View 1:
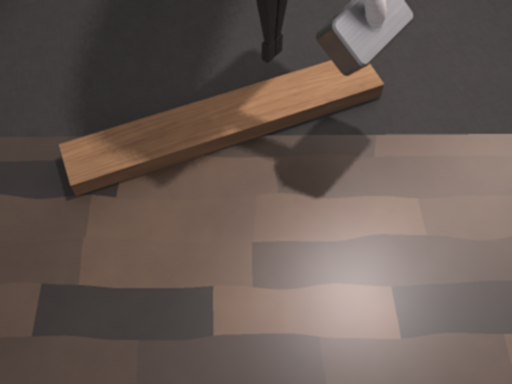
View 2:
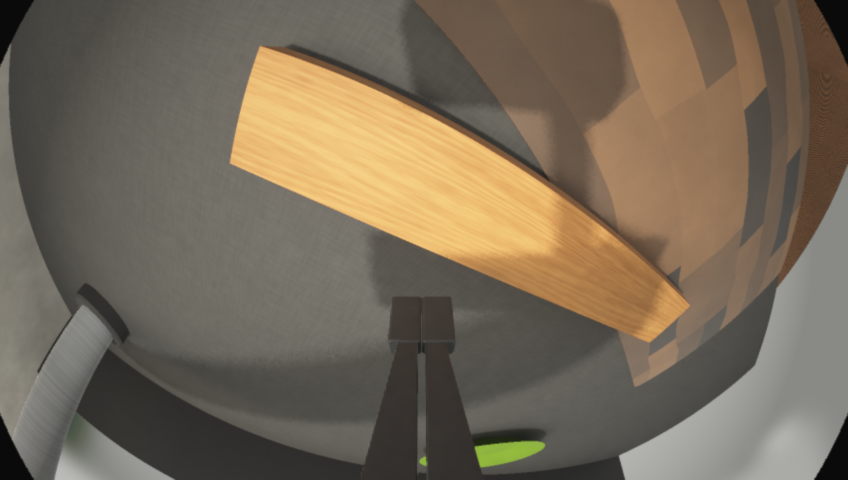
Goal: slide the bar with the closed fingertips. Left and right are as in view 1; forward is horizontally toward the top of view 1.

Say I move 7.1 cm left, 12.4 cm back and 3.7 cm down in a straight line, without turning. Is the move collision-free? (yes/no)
no
